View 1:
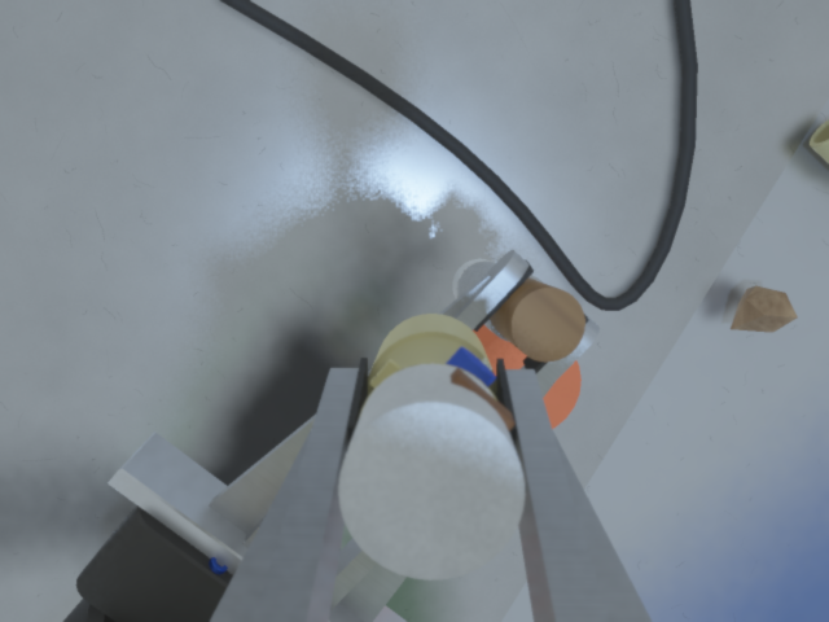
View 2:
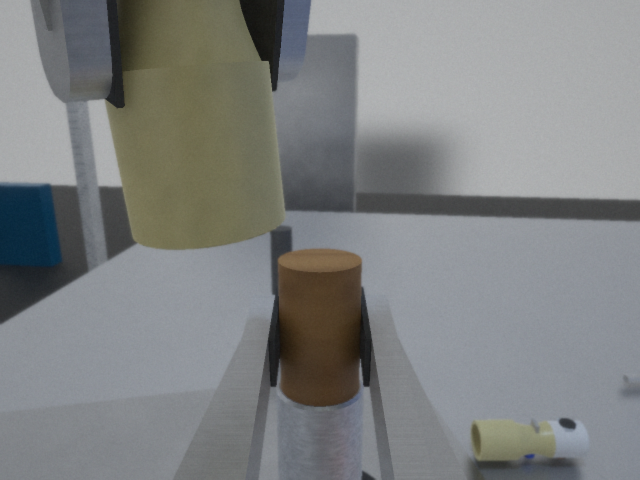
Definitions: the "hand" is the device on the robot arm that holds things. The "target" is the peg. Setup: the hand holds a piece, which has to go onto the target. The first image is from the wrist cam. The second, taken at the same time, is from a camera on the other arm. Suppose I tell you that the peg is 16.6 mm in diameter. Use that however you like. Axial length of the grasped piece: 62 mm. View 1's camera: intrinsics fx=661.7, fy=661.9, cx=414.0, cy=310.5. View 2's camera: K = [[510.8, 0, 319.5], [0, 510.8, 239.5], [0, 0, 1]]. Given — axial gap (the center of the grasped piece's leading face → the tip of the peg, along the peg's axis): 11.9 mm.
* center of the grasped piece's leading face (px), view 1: [431, 368]
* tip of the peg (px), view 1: [548, 325]
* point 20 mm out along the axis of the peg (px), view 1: [577, 341]
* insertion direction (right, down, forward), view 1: [-0.08, -0.14, 0.99]
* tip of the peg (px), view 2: [319, 259]
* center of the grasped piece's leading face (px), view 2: [211, 225]
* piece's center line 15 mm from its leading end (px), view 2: [195, 123]
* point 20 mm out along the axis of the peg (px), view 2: [319, 157]
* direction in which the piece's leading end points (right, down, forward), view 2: [0.08, 0.95, 0.31]
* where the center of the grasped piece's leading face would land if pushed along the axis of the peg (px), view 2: [215, 300]
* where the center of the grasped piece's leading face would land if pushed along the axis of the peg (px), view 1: [426, 356]
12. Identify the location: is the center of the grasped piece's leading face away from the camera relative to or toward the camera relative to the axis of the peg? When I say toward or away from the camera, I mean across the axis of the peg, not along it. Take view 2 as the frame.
toward
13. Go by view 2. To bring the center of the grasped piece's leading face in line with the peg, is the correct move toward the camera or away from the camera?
away
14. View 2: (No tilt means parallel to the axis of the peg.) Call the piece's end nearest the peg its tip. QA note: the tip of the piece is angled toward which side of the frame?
Right
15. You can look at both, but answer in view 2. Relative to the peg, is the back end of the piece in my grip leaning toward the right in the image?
No
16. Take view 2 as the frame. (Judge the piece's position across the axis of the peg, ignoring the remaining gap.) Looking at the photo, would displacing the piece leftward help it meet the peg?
No
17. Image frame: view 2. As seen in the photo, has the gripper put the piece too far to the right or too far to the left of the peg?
It has put it too far to the left.
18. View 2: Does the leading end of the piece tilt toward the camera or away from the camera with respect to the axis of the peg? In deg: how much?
3 degrees away
